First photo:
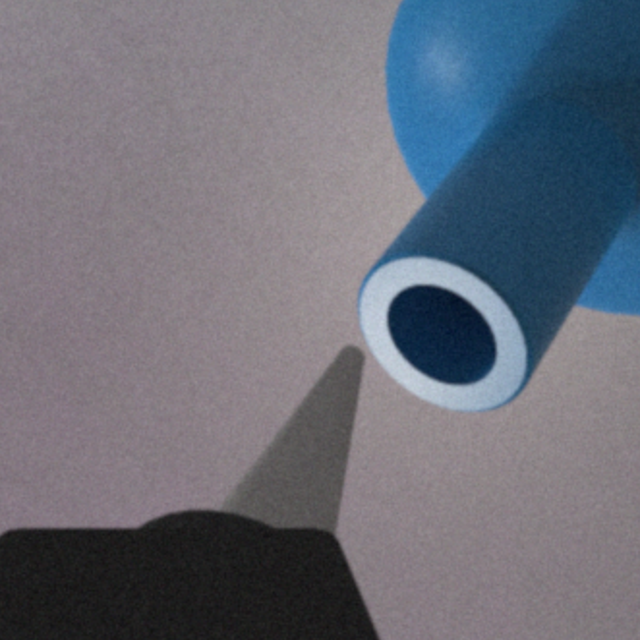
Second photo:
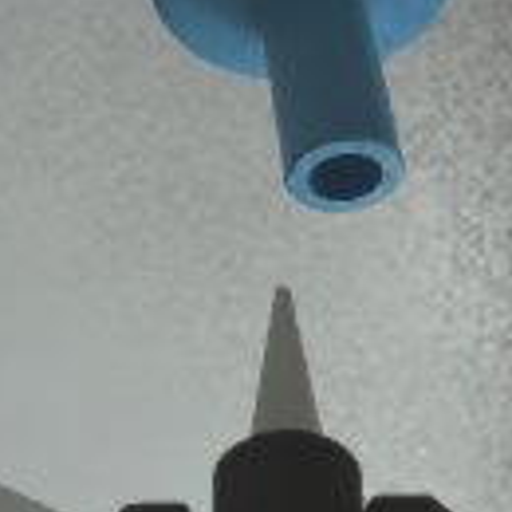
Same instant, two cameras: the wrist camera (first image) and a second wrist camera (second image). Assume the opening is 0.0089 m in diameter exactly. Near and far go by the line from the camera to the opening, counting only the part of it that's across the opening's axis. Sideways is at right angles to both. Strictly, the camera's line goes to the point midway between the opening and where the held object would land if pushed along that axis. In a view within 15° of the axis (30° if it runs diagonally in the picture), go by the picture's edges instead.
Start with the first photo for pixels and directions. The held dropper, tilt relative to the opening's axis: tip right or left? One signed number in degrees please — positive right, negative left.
-8
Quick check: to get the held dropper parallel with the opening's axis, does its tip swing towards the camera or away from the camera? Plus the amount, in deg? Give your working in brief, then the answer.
If it were straight, the held dropper would be seen about 45° from end-on
It's seen about 36° from end-on
Its tail end leans 45 - 36 = 9° towards the camera, so its tip points away from the camera
Final answer: towards, 9°
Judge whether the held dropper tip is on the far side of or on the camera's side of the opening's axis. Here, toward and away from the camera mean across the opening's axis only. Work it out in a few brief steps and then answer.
The first photo: tip at [352, 356], opening at [440, 335]
The second photo: tip at [282, 291], opening at [345, 178]
Let g be the gap along the axis, d the offset away from the first photo's camera, and s the offset to the right in the first photo
s ≈ -4.0 mm
In the first photo it looks 4.5 mm out along the axis: 0.68 g + 0.73 d + 0.02 s = 4.5
In the second photo it looks -8.8 mm across the axis (right is positive): 0.79 d + 0.62 s = -8.8
Solving: g = 15.3 mm, d = -8.0 mm
Final answer: camera's side
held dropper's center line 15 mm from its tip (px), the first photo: [289, 500]
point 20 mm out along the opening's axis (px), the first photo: [320, 507]
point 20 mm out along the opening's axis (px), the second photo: [370, 323]
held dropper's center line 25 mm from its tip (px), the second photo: [287, 474]
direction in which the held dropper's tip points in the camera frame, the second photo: [0.08, -0.81, 0.58]
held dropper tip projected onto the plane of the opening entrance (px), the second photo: [267, 180]
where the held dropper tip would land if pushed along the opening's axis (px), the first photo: [445, 234]
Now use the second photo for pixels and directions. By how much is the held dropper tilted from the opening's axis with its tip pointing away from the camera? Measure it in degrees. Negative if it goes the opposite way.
13
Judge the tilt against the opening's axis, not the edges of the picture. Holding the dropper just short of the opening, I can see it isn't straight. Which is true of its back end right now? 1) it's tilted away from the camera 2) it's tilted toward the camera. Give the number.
2
